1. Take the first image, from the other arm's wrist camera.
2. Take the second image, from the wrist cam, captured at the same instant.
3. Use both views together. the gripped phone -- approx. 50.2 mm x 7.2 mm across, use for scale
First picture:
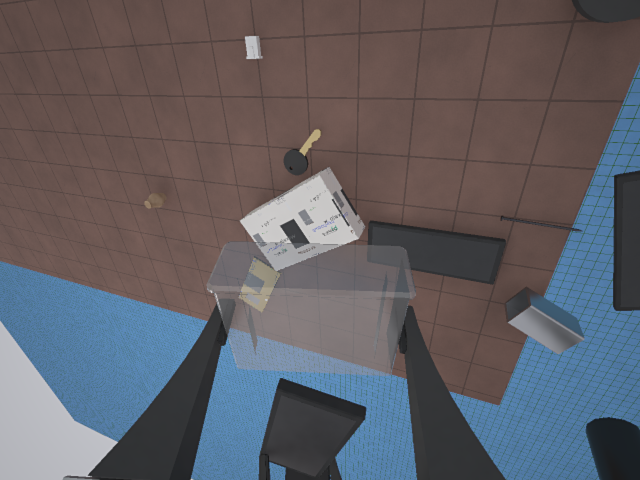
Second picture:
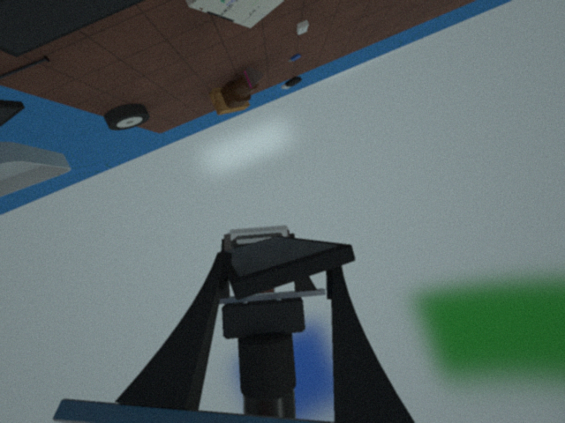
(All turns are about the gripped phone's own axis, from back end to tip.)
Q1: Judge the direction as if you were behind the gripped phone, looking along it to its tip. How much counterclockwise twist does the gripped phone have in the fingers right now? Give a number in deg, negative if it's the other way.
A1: 18
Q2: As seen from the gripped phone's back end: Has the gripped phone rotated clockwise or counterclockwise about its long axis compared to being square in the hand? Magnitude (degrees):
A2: 18 degrees counterclockwise
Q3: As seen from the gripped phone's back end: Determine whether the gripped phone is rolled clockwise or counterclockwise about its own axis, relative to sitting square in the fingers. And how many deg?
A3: 18 degrees counterclockwise
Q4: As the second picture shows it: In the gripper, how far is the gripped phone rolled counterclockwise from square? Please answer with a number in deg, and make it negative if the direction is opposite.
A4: 18
